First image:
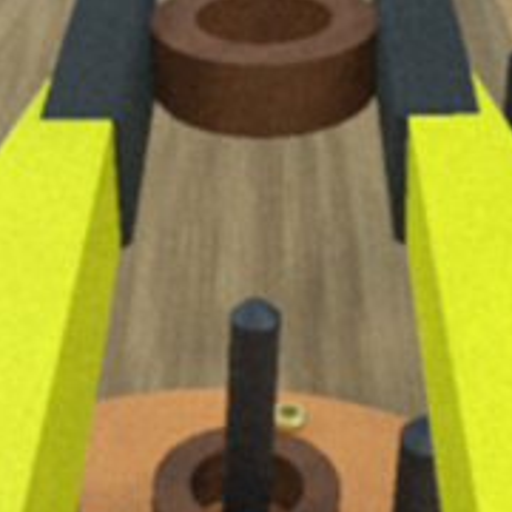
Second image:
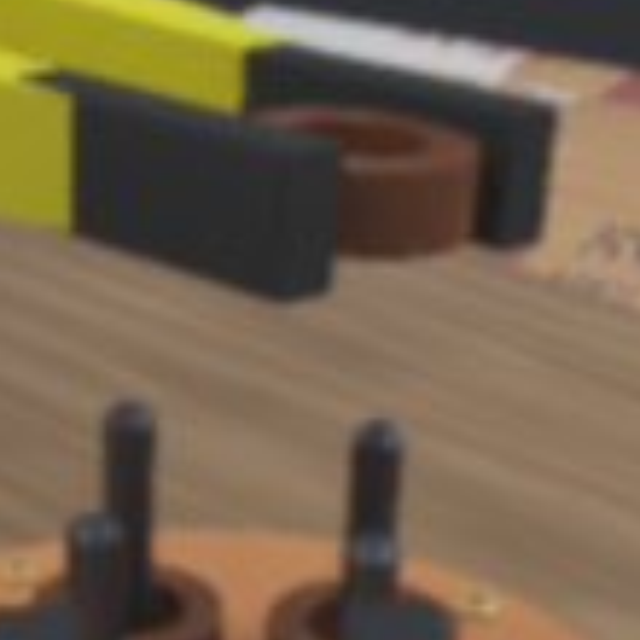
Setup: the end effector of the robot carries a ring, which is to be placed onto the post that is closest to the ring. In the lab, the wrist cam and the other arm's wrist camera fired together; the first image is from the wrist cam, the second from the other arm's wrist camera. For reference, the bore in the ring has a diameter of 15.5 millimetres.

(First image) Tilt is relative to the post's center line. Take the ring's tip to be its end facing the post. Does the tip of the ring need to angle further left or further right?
Further left

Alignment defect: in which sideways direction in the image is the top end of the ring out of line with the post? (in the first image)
Left

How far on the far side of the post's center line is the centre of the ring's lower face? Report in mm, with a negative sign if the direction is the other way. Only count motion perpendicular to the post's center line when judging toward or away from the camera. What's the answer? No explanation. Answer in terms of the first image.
-7.1

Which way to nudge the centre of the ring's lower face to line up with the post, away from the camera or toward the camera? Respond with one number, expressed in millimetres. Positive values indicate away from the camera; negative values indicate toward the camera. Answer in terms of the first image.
7.1

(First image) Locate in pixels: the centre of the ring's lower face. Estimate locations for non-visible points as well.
[265, 88]

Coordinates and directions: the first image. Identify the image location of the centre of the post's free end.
[256, 305]

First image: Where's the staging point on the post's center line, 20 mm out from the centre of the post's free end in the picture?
[263, 164]

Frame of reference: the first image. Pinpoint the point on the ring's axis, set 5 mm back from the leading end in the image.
[264, 48]

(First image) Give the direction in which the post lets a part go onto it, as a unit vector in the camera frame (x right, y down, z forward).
[-0.06, 0.92, 0.38]

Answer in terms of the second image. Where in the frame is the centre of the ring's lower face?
[346, 225]

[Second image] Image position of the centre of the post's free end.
[372, 538]

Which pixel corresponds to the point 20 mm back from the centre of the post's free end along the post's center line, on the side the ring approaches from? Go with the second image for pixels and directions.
[386, 368]

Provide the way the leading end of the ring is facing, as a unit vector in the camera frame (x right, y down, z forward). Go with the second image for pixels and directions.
[-0.08, 0.88, 0.47]

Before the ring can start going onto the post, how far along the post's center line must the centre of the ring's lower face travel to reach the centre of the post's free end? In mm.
33.4 mm

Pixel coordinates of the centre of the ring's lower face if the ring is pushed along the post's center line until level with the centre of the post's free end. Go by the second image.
[327, 515]

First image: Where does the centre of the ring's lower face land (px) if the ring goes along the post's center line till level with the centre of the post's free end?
[252, 337]

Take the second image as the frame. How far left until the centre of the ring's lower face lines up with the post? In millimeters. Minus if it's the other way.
-5.2

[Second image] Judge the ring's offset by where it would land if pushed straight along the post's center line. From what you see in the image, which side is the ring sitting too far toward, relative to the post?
The left
